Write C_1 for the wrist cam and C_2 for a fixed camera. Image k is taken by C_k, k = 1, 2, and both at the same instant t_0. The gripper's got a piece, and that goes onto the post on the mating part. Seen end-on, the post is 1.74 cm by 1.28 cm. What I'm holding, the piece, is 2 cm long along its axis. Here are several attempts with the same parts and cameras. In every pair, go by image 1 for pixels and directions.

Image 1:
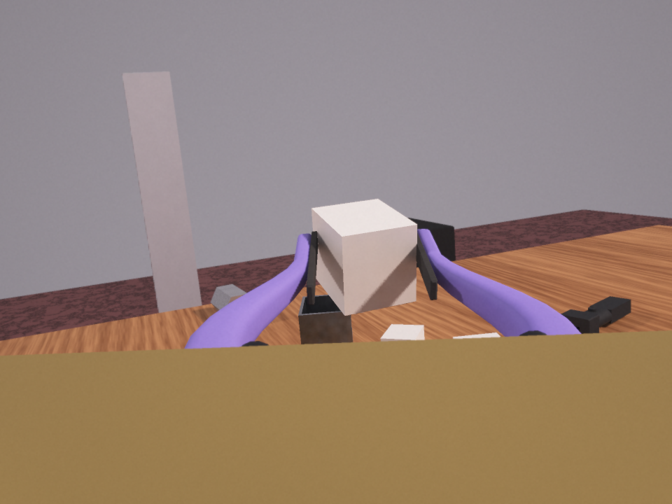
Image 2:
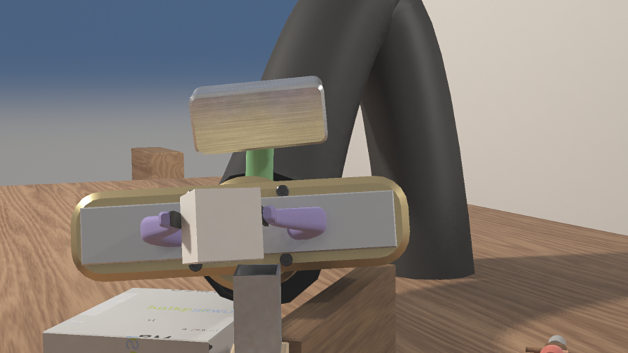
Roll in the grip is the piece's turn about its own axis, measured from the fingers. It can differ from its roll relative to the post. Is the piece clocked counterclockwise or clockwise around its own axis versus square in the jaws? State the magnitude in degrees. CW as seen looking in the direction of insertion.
Counterclockwise, 19 deg

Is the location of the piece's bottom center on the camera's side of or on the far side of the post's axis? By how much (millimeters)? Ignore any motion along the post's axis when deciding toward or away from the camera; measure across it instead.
Far side, 0.6 mm

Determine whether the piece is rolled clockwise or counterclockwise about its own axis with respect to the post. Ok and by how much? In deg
Counterclockwise, 19 deg

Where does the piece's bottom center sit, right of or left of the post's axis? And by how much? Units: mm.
Right, 10.2 mm

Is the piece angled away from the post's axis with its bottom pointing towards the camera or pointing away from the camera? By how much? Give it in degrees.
Away, 11 deg
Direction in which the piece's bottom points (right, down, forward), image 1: [0.04, 0.92, 0.38]

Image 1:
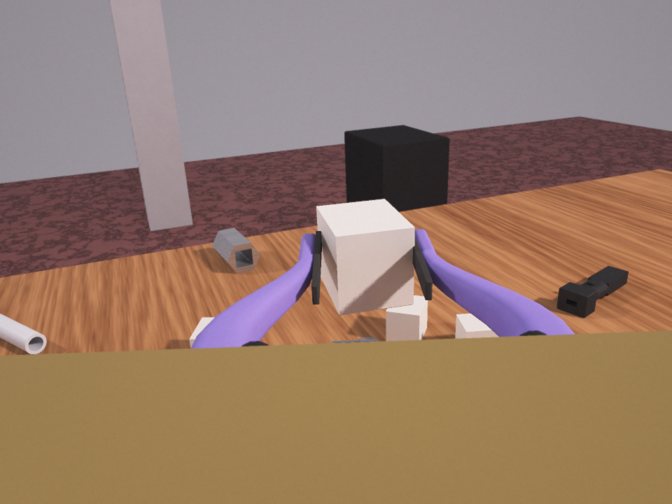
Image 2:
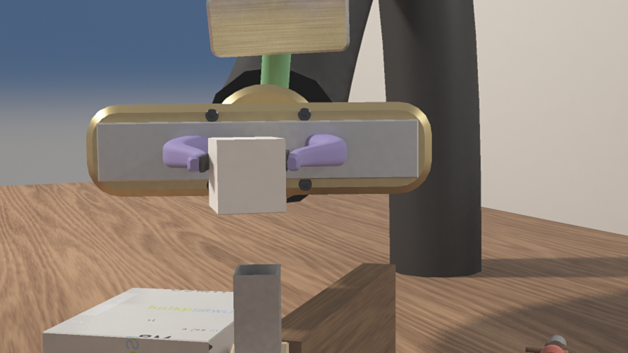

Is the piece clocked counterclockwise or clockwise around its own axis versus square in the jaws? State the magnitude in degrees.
Counterclockwise, 12 deg

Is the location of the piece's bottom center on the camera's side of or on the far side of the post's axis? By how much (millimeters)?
Far side, 3.5 mm

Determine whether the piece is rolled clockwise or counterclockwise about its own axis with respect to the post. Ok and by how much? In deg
Counterclockwise, 12 deg

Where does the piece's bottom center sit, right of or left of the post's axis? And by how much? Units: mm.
Right, 2.6 mm

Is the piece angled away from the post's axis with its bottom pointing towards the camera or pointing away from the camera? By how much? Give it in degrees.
Away, 1 deg
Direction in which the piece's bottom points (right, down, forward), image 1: [0.04, 0.92, 0.39]

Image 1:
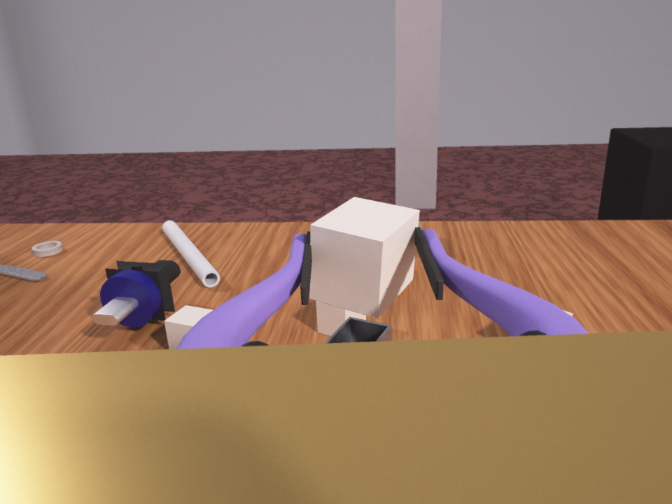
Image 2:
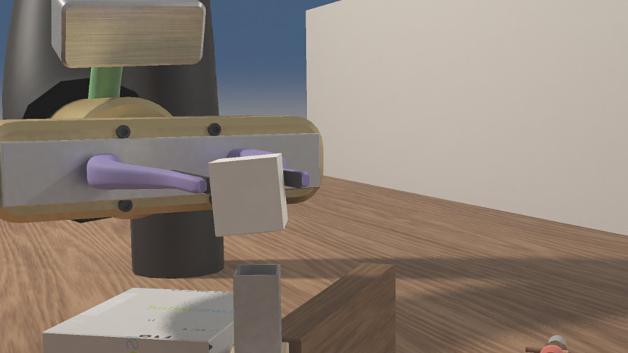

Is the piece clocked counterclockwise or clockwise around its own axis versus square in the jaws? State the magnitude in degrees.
Clockwise, 29 deg

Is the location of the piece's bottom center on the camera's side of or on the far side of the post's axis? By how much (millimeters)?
Far side, 2.2 mm

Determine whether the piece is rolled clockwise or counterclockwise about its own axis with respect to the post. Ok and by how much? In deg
Clockwise, 1 deg

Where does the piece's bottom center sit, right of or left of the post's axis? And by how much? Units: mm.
Right, 1.9 mm

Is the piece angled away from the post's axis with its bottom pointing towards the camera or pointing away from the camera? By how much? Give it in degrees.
Away, 3 deg
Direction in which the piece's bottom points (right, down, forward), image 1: [-0.03, 0.90, 0.43]

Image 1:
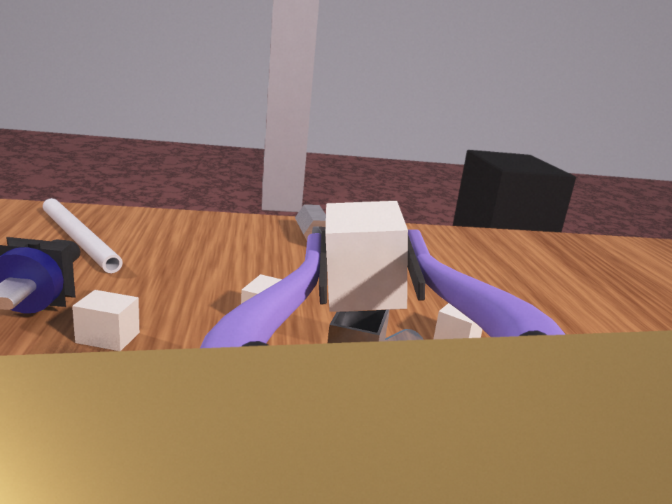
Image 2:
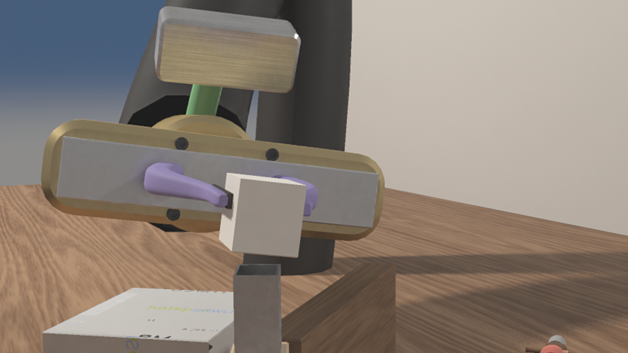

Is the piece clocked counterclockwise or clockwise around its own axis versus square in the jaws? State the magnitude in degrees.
0 deg

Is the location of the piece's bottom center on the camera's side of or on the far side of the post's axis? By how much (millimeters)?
Far side, 1.7 mm

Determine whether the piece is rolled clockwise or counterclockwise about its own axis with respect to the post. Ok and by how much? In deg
Counterclockwise, 15 deg

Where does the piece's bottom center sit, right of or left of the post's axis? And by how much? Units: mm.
Right, 0.2 mm

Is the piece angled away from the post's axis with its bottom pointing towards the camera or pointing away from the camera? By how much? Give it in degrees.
Away, 2 deg
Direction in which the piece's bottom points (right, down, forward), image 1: [0.04, 0.92, 0.38]

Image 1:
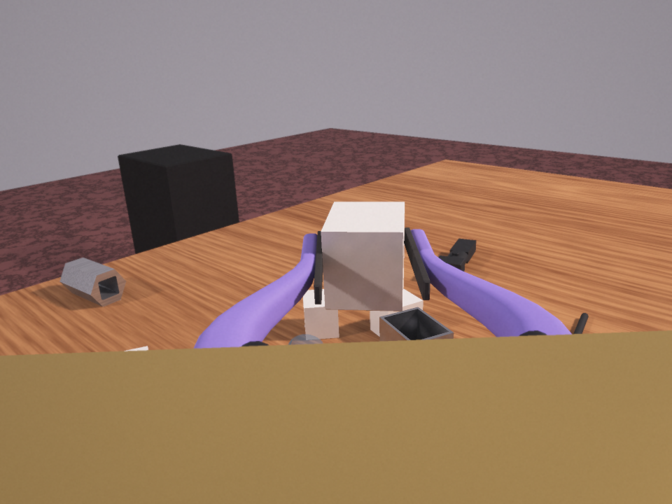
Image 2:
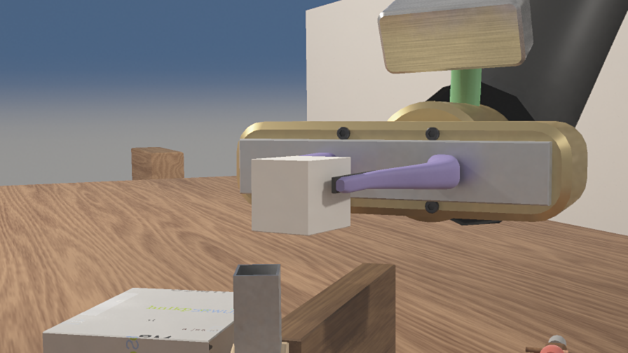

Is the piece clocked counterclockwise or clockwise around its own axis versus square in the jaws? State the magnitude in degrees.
Clockwise, 8 deg

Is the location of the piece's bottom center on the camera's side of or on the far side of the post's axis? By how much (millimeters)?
Camera's side, 4.1 mm

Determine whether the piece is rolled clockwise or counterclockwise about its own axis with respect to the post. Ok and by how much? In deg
Clockwise, 32 deg

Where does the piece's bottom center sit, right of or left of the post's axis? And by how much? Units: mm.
Left, 12.8 mm

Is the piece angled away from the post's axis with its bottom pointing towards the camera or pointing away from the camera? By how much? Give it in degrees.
Away, 1 deg
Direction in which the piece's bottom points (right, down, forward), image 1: [0.04, 0.92, 0.38]

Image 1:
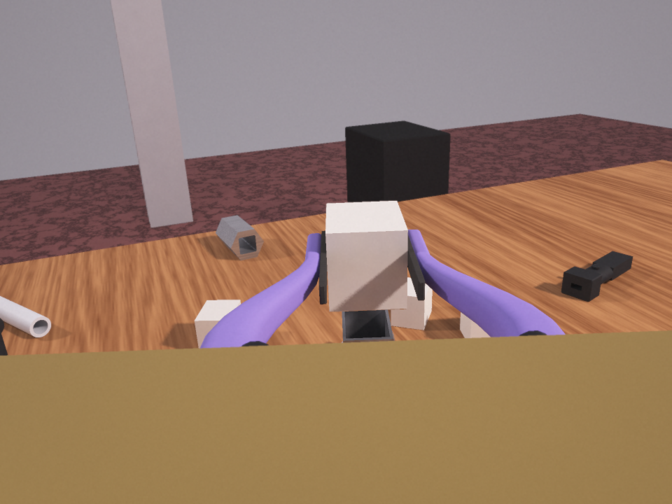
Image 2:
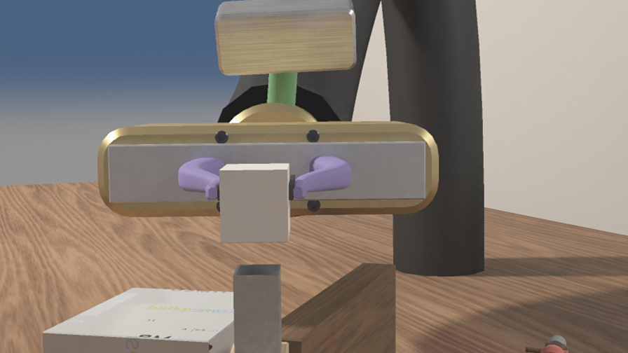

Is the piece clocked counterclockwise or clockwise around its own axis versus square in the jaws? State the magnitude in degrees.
0 deg

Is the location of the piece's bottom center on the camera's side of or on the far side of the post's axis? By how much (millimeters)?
0.0 mm

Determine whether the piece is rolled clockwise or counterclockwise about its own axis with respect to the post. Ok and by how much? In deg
0 deg

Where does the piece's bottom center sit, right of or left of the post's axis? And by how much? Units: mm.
0.0 mm

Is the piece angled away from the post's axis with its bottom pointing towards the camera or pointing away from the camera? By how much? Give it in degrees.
0 deg
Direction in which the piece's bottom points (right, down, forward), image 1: [0.04, 0.92, 0.38]
